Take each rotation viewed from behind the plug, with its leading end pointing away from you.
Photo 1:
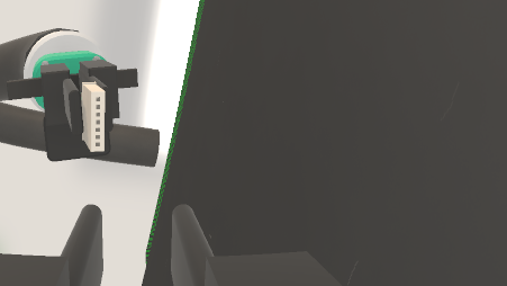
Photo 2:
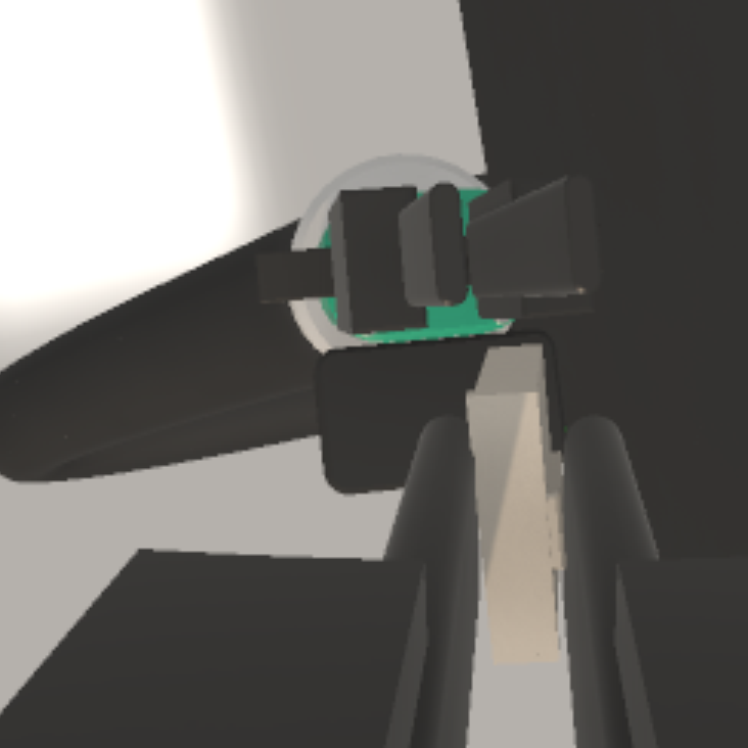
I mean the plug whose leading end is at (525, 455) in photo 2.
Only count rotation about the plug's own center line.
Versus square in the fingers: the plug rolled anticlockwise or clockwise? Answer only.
anticlockwise
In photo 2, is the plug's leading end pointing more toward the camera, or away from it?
away
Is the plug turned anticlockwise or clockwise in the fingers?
anticlockwise
